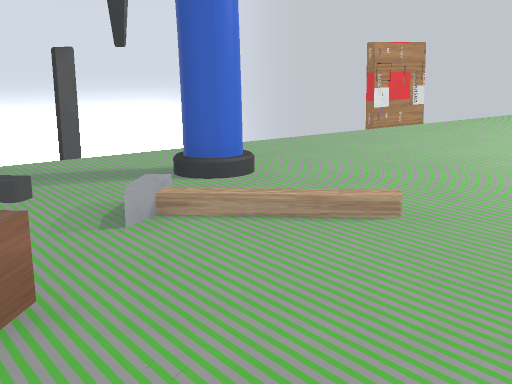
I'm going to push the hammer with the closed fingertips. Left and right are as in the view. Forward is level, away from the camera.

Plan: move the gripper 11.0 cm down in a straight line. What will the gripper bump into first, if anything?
Nothing
